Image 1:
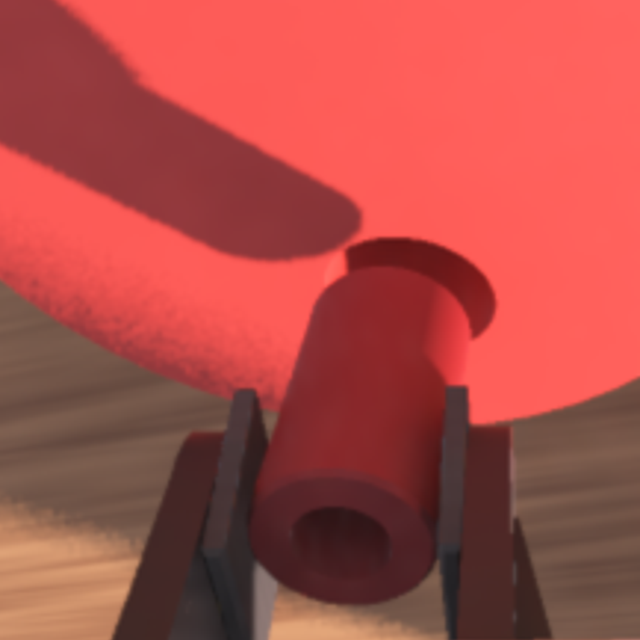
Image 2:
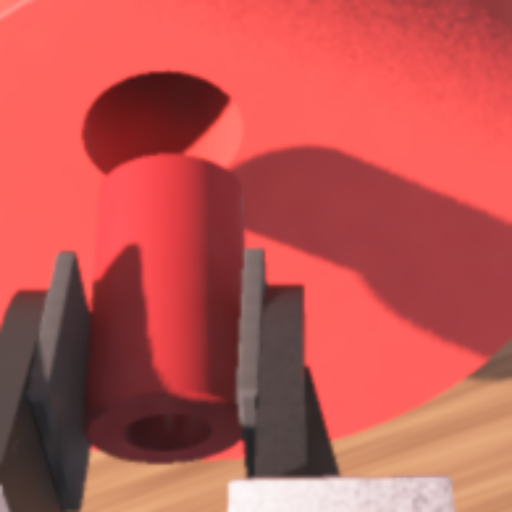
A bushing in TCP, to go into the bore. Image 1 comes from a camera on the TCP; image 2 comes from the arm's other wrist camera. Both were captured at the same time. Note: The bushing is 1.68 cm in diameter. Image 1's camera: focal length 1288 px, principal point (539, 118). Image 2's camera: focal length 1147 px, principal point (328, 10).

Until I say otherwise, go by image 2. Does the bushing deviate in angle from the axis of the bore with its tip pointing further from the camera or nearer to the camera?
Nearer
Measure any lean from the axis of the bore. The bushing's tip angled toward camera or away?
toward
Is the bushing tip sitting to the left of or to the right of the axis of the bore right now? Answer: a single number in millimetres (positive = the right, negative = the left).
1
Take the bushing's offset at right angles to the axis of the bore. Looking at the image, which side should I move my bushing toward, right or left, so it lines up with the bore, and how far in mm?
Left, 1 mm
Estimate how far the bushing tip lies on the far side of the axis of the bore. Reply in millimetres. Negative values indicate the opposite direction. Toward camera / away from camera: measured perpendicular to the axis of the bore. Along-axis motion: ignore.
3
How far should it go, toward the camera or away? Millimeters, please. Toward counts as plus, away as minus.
+3 mm
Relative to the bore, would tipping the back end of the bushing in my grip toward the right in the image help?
Yes
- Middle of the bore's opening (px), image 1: (410, 296)
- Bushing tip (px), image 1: (390, 331)
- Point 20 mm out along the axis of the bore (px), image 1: (374, 453)
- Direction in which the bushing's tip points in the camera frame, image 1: [0.05, -0.50, 0.86]
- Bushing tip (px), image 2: (171, 196)
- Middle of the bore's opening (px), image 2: (163, 133)
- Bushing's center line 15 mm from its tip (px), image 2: (169, 314)
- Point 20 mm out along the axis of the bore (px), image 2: (166, 259)
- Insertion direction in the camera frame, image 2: [-0.13, -0.58, 0.81]
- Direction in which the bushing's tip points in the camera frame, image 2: [-0.08, -0.73, 0.67]
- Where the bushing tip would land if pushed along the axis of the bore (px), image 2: (169, 152)
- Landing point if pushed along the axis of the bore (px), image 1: (403, 276)
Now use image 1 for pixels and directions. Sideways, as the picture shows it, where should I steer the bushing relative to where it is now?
Further right
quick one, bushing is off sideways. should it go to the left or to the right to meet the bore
to the right
